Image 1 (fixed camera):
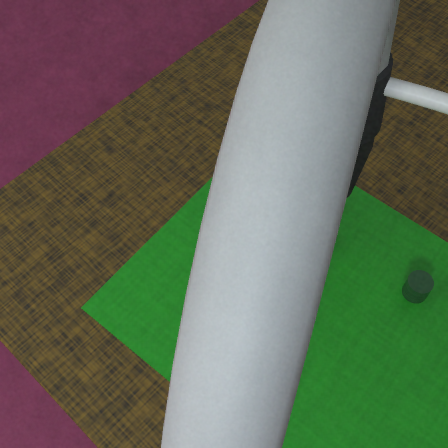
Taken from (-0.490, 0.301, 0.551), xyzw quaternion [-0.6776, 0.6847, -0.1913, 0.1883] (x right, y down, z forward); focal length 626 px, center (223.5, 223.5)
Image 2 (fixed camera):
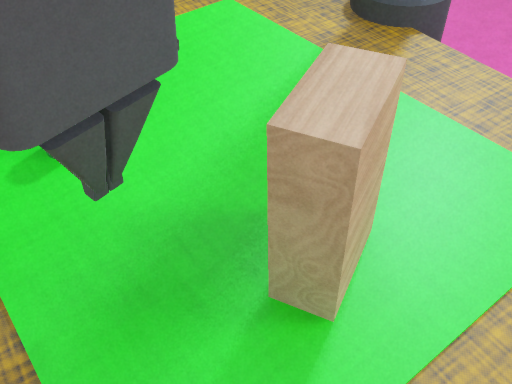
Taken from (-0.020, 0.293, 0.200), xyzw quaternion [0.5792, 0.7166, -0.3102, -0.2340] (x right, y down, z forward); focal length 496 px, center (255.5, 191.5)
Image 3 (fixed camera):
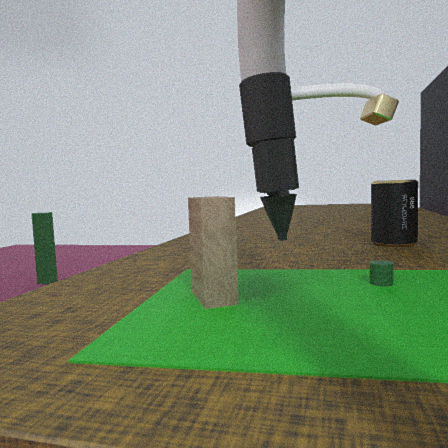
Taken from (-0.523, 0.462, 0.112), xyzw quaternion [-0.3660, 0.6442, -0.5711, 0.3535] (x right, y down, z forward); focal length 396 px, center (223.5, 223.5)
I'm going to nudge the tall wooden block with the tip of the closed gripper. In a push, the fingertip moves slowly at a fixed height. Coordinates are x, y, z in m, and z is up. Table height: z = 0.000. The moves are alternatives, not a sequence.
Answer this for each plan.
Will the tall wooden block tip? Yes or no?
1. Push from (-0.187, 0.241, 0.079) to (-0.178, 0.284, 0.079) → Yes
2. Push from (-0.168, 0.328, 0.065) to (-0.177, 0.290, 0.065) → Yes
